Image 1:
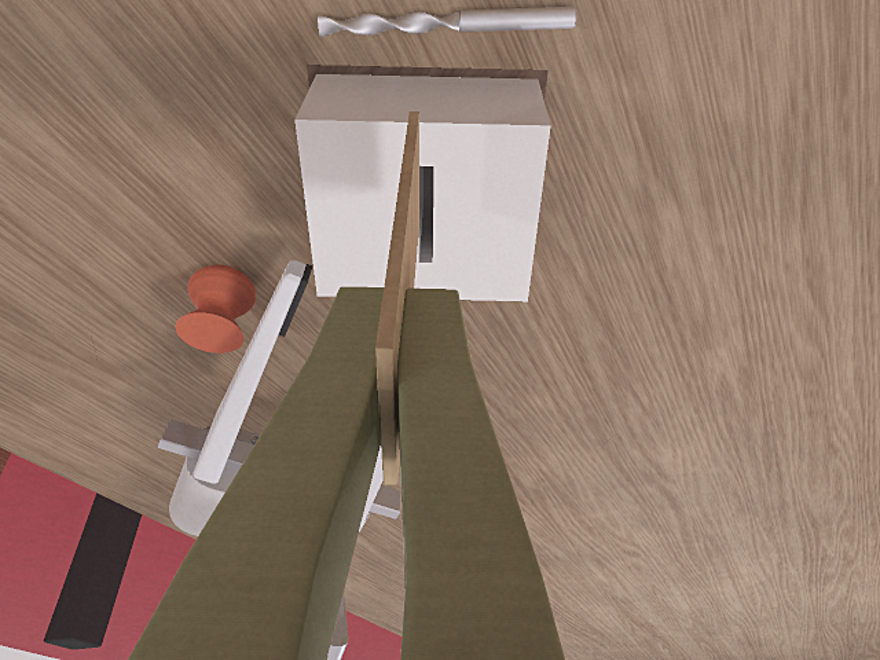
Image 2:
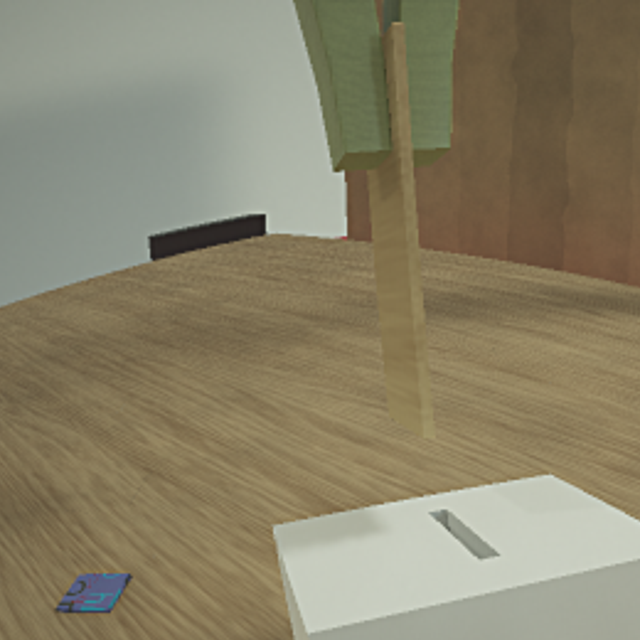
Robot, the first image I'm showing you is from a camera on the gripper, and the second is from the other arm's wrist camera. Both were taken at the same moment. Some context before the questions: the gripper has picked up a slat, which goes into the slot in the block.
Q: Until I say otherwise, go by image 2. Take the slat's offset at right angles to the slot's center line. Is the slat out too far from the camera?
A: Yes

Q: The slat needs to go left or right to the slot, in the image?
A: Right

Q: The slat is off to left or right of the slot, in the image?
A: Left
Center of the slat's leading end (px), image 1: (414, 170)
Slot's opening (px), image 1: (426, 216)
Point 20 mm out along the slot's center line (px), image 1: (423, 254)
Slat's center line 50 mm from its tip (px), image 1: (401, 289)
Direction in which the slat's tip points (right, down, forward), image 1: [0.03, -0.64, 0.76]
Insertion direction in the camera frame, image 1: [0.03, -0.64, 0.76]
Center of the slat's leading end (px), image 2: (410, 427)
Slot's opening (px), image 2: (461, 532)
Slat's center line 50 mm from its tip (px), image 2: (390, 197)
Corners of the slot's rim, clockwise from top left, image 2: (428, 512), (446, 509), (501, 555), (479, 560)
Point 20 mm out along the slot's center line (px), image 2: (452, 432)
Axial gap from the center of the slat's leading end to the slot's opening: 17.7 mm
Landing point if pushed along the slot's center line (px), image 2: (418, 504)
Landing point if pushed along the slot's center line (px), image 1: (418, 140)

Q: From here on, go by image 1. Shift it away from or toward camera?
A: Away
